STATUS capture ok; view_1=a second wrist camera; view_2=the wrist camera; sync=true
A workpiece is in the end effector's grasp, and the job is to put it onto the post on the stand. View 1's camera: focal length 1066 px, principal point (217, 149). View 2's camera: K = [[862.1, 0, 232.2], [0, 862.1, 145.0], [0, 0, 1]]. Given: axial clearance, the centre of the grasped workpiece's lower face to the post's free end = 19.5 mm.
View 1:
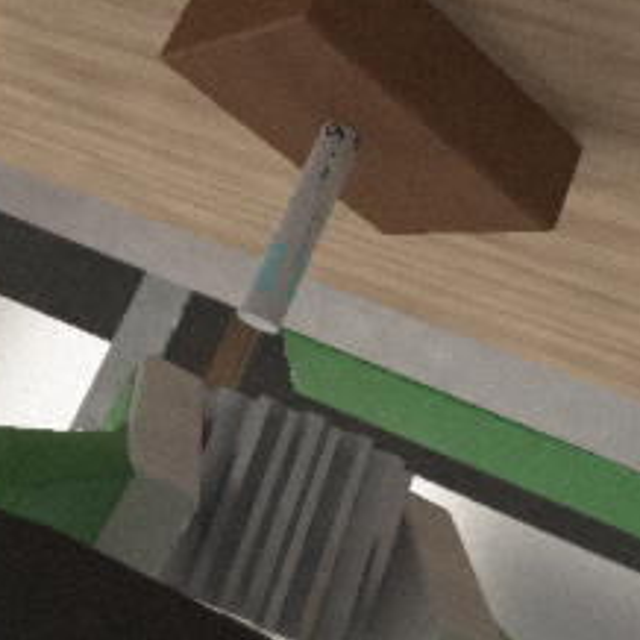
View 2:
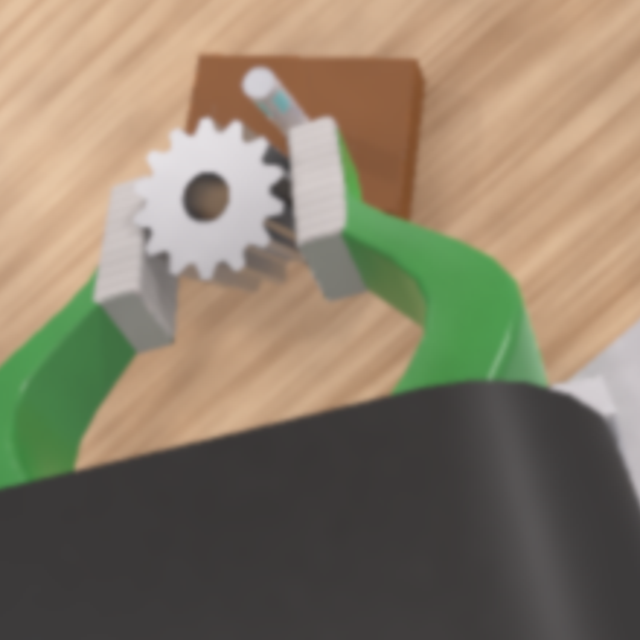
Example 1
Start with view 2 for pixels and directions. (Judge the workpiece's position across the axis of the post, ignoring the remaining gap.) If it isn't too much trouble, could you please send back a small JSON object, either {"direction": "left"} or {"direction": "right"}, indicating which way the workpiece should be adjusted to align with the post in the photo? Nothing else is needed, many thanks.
{"direction": "left"}

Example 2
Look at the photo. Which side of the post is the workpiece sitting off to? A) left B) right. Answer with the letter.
B

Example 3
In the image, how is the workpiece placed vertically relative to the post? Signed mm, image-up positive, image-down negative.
-38 mm

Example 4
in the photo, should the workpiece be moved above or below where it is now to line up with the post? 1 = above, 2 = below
1

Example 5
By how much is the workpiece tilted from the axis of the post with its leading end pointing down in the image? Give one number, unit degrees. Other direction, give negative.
-3

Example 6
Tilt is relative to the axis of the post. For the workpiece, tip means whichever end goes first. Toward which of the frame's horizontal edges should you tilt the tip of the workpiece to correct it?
Toward the bottom edge

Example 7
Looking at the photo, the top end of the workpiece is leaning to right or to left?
left

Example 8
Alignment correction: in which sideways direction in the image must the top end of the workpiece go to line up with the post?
Right
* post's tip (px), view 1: (257, 322)
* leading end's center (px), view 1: (303, 435)
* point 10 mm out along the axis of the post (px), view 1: (233, 377)
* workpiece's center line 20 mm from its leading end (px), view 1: (246, 595)
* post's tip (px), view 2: (258, 82)
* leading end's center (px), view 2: (252, 219)
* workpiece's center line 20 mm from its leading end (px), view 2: (212, 200)
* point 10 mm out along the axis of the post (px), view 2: (244, 66)
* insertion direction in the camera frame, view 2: [0.34, 0.30, 0.89]
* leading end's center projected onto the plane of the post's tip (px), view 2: (280, 240)
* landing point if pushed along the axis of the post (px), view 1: (360, 298)

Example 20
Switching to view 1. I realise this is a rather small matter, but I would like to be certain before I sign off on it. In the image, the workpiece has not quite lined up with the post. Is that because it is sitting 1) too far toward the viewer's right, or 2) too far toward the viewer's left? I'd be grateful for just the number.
1

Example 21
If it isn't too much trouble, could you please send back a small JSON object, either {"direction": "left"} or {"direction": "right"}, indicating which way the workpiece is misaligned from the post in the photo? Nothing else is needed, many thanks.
{"direction": "right"}
